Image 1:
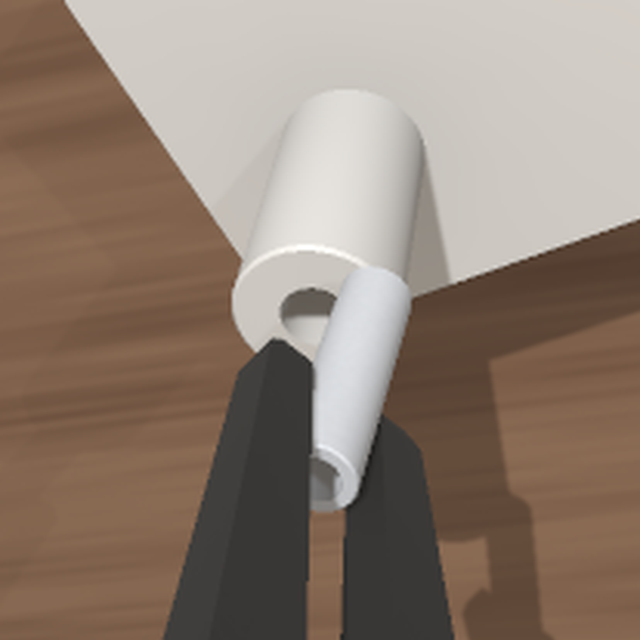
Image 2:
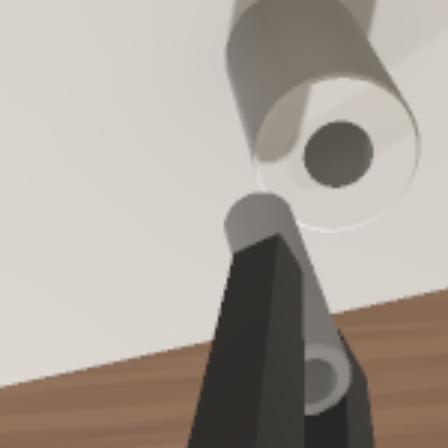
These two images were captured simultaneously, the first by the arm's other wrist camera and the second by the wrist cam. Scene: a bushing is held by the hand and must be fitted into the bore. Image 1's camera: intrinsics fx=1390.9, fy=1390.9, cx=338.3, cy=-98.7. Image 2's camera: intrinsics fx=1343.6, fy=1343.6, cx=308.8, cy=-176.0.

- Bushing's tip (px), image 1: [376, 297]
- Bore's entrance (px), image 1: [315, 316]
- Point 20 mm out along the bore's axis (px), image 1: [278, 476]
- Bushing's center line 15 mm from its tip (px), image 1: [339, 407]
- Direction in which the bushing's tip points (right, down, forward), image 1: [0.23, -0.35, 0.91]
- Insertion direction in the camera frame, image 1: [0.14, -0.42, 0.90]
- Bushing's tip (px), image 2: [258, 223]
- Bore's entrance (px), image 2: [338, 154]
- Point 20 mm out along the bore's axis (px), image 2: [381, 252]
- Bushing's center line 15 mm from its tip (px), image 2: [290, 318]
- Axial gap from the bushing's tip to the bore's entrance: 4.7 mm
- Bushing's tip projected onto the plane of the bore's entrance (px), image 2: [252, 201]
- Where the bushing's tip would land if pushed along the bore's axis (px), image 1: [381, 264]

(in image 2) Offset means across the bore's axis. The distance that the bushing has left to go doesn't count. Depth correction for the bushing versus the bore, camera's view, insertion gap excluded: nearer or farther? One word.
nearer

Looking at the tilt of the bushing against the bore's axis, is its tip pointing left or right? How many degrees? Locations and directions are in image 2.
1° left

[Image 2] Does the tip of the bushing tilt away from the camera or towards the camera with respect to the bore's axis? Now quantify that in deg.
6° towards
